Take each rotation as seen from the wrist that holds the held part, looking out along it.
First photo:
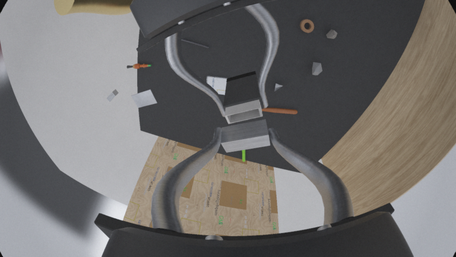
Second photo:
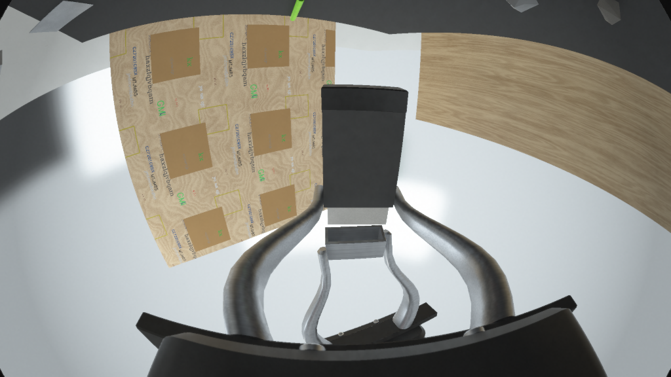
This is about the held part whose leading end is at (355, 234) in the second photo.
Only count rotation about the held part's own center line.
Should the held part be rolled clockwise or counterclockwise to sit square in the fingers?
clockwise
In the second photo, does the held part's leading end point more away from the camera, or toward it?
toward
